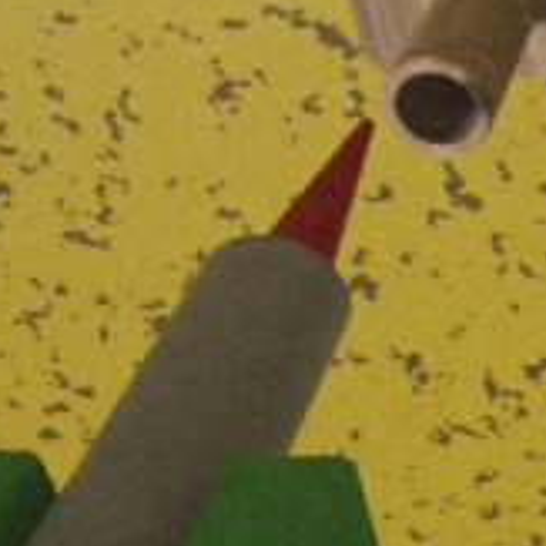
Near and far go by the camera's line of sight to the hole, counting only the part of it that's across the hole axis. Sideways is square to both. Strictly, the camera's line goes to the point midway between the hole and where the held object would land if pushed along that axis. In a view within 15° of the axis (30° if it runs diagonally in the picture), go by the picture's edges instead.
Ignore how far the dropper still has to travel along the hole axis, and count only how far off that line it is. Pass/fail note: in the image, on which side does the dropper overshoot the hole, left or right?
Left
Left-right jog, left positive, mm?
-5.8 mm
